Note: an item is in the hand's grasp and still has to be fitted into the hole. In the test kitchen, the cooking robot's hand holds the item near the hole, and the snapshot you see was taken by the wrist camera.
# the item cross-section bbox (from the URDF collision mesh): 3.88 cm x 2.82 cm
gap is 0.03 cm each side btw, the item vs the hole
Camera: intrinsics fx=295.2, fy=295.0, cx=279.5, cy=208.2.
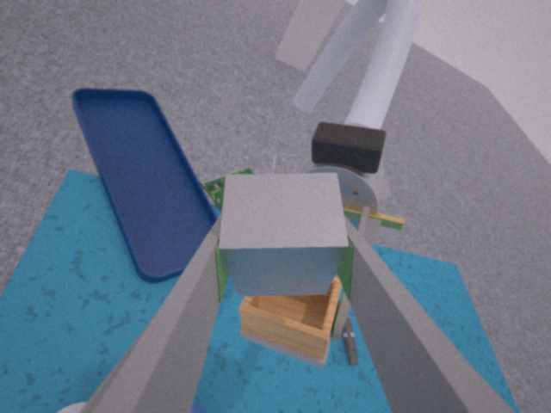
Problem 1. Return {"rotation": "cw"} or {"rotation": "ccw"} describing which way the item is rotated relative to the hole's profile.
{"rotation": "ccw"}
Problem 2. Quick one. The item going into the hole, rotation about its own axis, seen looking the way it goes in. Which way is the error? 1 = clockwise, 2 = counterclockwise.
2
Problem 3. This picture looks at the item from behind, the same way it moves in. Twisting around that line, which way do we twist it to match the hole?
Clockwise.
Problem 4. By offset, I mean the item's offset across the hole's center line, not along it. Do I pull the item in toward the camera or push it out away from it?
Push it out away from the camera, 5 mm.
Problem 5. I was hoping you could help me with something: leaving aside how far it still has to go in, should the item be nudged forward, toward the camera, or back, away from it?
back
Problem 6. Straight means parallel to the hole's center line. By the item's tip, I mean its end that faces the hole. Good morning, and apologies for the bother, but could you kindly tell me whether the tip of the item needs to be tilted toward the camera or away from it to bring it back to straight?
Toward
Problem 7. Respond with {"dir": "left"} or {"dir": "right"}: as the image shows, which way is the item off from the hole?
{"dir": "left"}
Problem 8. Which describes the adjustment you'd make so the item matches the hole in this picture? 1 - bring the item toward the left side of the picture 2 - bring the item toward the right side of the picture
2
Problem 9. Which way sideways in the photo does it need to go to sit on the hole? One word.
right
